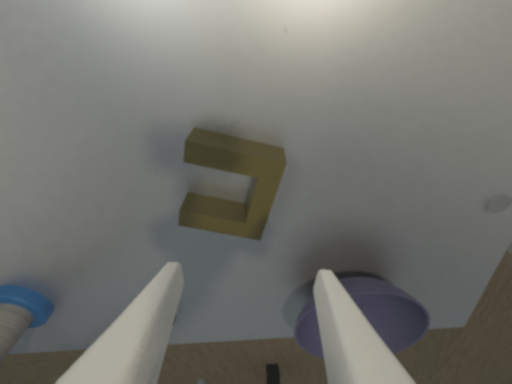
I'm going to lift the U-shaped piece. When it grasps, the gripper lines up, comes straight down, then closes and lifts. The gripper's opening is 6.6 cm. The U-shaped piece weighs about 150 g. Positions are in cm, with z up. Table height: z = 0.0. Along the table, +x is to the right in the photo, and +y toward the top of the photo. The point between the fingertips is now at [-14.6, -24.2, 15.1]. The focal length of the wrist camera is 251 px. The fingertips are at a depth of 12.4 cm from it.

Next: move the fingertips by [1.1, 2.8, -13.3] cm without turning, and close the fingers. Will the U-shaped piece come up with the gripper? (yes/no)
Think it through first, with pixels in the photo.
Open fingertips: [230, 126] and [306, 130]
Their height above the table: 1.7 cm
Way in: clear.
Between the pads: nothing. They close 0.7 cm to the side of it.
Answer: no
